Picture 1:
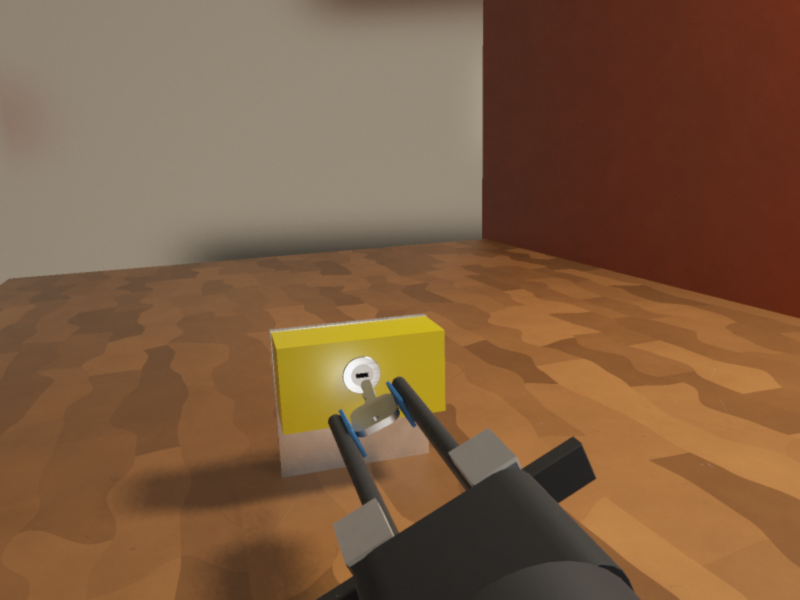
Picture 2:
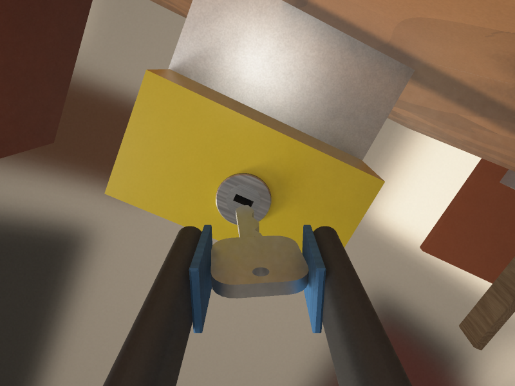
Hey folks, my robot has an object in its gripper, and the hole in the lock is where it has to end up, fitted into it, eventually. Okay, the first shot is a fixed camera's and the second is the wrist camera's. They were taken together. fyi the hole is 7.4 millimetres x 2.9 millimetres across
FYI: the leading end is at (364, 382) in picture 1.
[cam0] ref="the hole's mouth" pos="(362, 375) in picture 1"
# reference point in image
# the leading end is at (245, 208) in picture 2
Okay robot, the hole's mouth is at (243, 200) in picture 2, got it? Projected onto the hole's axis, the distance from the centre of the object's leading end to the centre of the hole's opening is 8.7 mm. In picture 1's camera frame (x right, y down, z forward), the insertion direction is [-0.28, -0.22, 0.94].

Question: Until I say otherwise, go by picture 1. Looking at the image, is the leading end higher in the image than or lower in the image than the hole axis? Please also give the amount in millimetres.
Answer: lower, 0.8 mm
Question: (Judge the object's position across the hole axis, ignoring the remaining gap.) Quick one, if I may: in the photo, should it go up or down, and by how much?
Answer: Up, 0.8 mm
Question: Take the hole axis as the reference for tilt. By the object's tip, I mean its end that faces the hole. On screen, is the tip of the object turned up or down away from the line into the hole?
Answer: up
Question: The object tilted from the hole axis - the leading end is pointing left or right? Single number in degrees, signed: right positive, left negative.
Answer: 6.0
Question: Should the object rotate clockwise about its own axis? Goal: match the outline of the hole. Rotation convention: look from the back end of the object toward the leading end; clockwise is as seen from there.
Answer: yes
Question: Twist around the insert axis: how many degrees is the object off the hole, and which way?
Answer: 24.9°, counterclockwise
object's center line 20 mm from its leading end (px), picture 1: (369, 398)
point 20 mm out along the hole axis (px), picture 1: (370, 388)
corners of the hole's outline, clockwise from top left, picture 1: (355, 373), (368, 372), (368, 377), (355, 378)
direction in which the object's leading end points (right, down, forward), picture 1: [-0.17, -0.28, 0.94]
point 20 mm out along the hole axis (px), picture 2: (240, 222)
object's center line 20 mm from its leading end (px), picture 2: (250, 233)
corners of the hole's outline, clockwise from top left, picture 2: (236, 193), (253, 201), (250, 207), (233, 200)
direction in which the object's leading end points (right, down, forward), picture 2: [-0.11, -0.33, 0.94]
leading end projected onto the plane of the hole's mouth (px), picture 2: (246, 200)
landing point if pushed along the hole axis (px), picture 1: (360, 376)
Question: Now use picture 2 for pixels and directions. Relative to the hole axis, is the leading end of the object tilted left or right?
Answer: left
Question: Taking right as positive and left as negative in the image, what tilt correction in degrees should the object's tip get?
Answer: 6.9°
